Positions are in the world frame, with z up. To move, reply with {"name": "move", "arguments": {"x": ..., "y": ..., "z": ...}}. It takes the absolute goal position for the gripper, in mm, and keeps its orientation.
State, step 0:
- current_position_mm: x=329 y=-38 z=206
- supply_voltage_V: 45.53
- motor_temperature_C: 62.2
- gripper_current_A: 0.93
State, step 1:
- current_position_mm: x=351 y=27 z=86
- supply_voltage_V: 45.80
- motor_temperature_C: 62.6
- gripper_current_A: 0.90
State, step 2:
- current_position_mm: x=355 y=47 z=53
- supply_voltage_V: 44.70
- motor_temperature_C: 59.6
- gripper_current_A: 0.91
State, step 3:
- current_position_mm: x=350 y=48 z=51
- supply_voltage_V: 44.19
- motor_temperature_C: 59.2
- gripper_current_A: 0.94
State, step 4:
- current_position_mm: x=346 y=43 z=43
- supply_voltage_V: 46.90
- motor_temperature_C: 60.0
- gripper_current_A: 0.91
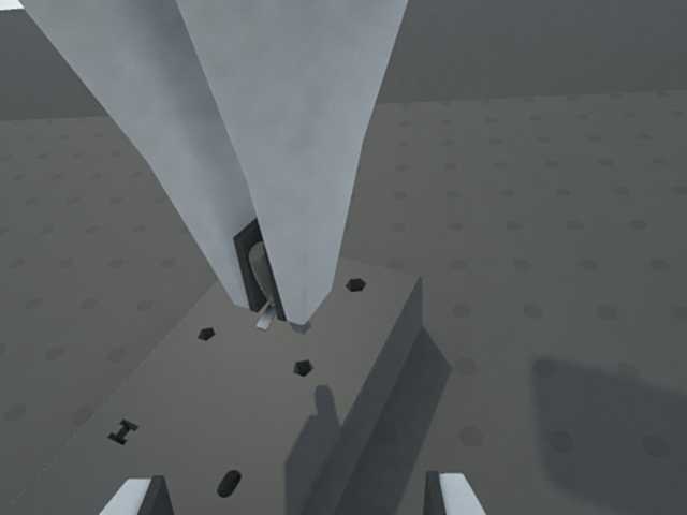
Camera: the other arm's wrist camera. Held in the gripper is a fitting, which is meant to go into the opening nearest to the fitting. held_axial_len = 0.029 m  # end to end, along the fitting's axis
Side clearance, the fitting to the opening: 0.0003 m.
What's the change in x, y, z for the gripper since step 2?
x=-9 y=-4 z=-10
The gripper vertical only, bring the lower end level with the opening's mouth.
{"name": "move", "arguments": {"x": 346, "y": 43, "z": 32}}
